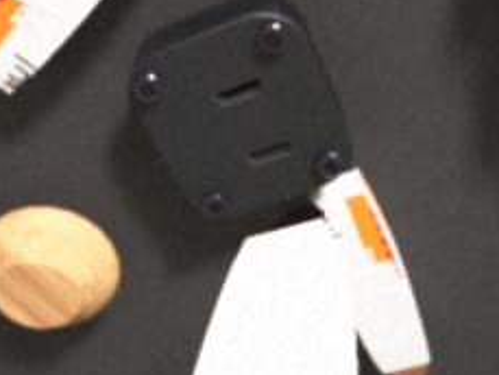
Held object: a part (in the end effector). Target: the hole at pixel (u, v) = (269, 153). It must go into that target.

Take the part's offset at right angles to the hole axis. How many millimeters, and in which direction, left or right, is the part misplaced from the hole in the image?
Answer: 5 mm, right

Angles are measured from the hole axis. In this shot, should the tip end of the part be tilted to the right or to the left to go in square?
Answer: It should be tilted to the left.

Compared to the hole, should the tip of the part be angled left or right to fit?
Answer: Left.

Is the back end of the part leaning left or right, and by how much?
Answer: Left, 10°

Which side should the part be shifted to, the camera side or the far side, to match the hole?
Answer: The far side, 10 mm.

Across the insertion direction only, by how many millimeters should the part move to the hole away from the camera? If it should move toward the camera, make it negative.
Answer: +10 mm

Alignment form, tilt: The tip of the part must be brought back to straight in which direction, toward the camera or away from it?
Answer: The tip must be brought back 2° toward the camera.

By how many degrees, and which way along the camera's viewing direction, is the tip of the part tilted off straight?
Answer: 2° away from the camera
